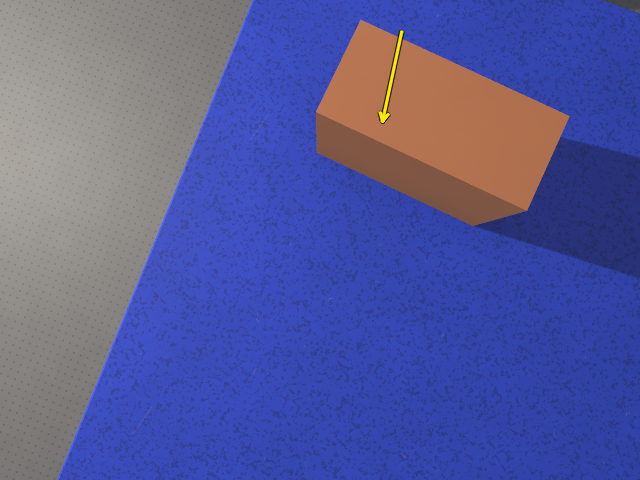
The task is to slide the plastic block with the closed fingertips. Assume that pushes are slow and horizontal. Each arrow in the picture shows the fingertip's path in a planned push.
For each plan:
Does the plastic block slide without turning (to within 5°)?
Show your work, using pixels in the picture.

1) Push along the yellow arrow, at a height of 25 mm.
Center of mass: (424, 137)
Path: (401, 31) to (382, 121)
Looking along the push, its line passes 30 mm right of the center of mass.
Pushing on the right turns it counterclockwise.
Answer: No
